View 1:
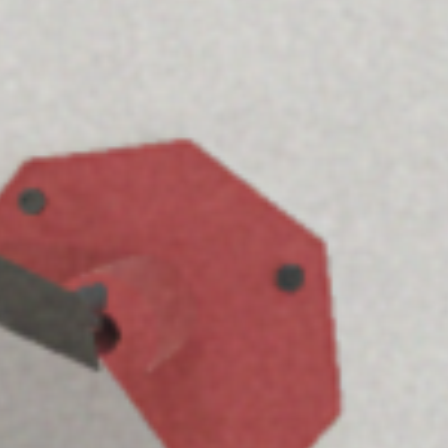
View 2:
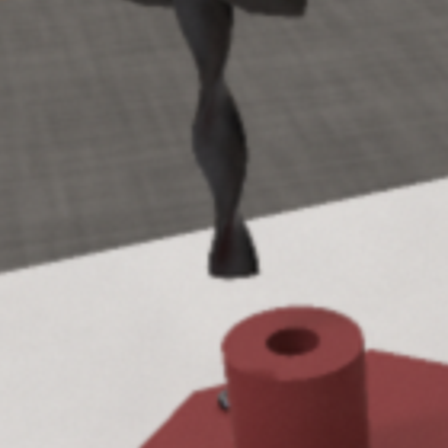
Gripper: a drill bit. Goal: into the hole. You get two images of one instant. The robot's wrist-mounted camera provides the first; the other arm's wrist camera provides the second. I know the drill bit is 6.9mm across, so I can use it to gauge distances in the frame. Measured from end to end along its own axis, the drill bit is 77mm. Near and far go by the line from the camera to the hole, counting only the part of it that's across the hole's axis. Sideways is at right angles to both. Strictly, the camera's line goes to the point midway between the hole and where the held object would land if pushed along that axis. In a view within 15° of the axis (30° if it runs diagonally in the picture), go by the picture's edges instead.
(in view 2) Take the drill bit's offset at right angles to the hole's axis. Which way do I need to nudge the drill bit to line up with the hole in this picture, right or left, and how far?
Right, 6.8 mm
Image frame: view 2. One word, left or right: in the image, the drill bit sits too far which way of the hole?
left
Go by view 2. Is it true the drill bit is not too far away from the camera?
No
